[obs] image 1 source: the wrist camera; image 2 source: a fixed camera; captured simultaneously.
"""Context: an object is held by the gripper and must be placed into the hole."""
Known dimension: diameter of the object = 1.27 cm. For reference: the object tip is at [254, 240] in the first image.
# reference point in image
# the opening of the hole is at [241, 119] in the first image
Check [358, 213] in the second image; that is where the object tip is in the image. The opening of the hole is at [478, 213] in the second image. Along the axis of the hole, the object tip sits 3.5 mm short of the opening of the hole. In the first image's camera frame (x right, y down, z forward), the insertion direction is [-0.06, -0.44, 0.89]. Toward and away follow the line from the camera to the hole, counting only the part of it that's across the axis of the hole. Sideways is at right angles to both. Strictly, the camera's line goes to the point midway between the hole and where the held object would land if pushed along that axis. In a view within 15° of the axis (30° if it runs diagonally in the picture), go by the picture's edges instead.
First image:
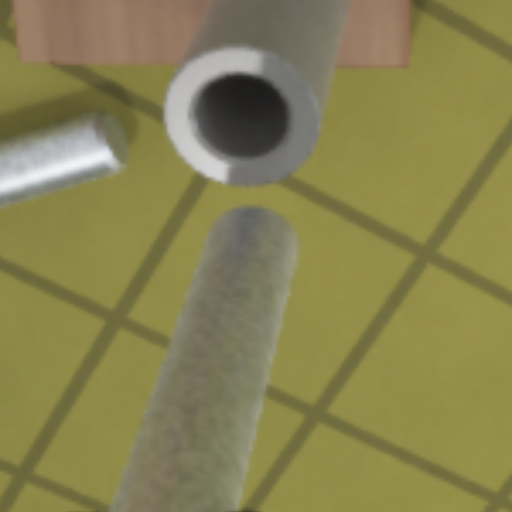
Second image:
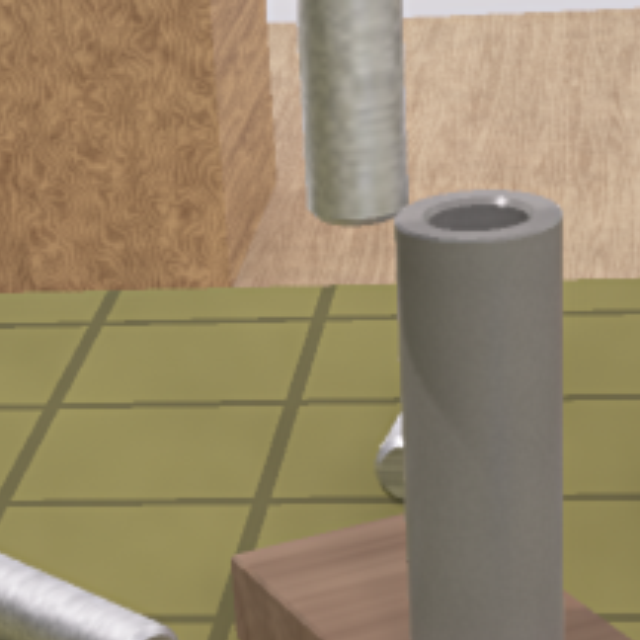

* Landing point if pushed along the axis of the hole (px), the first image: [257, 229]
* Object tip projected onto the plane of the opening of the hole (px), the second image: [359, 241]
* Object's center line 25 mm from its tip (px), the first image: [225, 337]
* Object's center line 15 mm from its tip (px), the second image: [352, 91]
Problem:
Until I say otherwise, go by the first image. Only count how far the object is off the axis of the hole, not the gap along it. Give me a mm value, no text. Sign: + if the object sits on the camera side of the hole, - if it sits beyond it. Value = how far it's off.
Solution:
-16.0
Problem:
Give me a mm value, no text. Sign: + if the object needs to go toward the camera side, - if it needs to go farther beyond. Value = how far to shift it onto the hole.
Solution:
16.0
